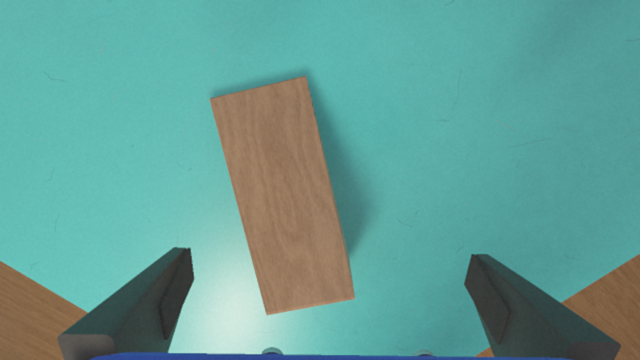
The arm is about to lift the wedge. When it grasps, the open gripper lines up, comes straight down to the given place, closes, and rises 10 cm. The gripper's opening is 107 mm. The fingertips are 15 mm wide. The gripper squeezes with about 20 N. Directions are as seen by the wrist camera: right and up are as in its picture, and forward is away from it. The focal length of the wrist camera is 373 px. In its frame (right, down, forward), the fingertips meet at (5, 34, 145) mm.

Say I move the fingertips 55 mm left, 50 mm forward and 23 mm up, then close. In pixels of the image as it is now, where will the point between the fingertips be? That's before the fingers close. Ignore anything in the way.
(224, 200)

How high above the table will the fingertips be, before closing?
8 mm

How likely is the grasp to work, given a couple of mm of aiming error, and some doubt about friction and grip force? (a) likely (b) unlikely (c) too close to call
b

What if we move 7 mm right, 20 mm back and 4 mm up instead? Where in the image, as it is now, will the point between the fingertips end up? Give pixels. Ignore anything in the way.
(355, 267)

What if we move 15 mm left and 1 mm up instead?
(293, 263)

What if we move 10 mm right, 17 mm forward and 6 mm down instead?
(353, 271)

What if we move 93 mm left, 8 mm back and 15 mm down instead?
(79, 312)

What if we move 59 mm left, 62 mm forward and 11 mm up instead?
(221, 221)

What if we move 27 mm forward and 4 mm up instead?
(329, 245)

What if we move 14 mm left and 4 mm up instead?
(296, 256)

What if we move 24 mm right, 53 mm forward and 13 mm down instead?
(372, 267)
